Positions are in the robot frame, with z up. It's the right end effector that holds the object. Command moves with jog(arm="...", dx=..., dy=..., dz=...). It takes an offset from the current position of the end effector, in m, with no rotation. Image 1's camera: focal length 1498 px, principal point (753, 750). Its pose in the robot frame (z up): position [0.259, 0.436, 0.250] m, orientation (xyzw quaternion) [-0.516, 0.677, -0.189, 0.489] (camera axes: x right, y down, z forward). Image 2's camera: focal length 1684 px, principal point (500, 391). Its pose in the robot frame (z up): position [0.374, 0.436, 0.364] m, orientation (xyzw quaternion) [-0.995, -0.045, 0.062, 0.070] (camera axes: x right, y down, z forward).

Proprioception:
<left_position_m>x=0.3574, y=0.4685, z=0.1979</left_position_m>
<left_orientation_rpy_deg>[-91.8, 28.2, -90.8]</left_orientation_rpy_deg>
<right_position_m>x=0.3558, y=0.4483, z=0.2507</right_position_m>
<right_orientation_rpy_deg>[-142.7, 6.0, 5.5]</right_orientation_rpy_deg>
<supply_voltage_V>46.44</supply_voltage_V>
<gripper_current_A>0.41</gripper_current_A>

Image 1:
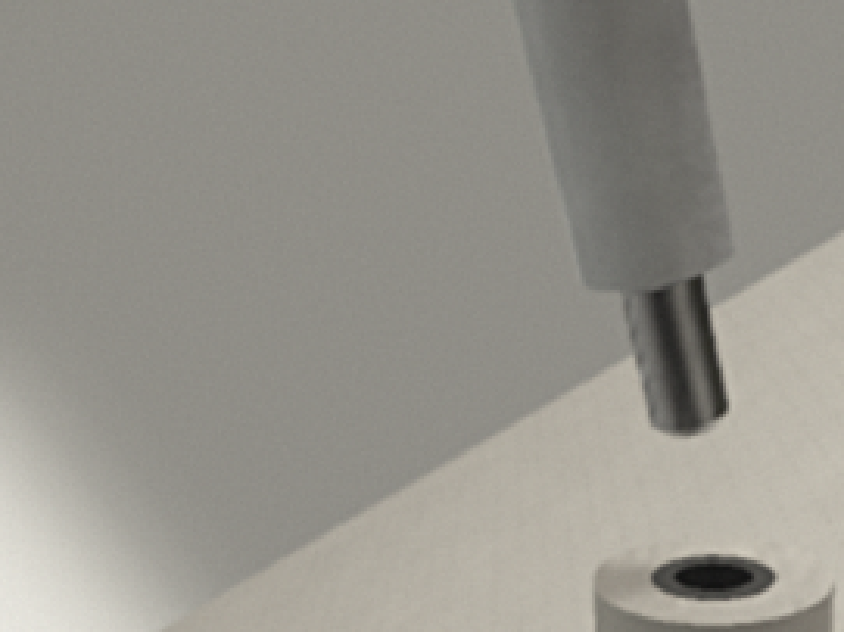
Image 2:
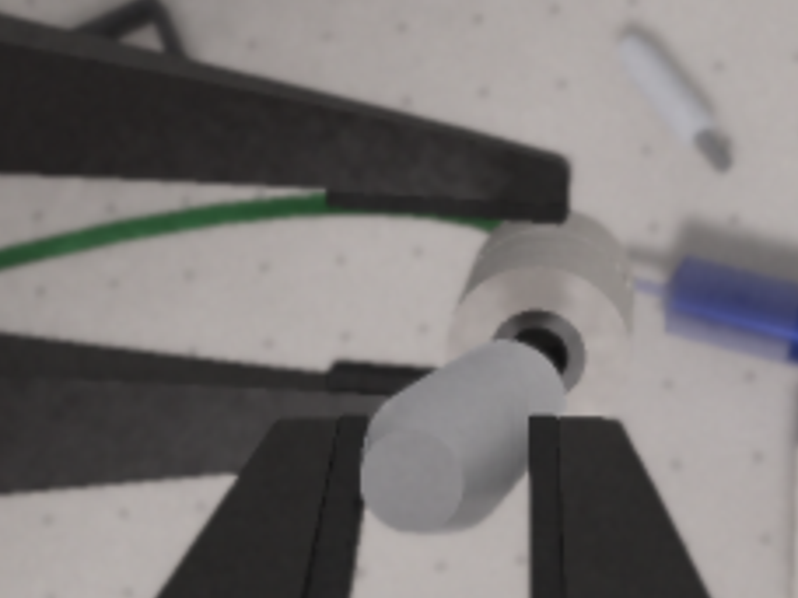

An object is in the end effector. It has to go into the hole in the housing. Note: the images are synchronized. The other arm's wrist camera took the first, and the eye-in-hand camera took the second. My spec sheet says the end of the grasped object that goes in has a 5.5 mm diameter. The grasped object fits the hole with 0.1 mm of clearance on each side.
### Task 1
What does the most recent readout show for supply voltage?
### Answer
46.44 V
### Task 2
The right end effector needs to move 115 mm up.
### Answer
jog(arm="right", dx=0.0000, dy=0.0000, dz=0.1150)
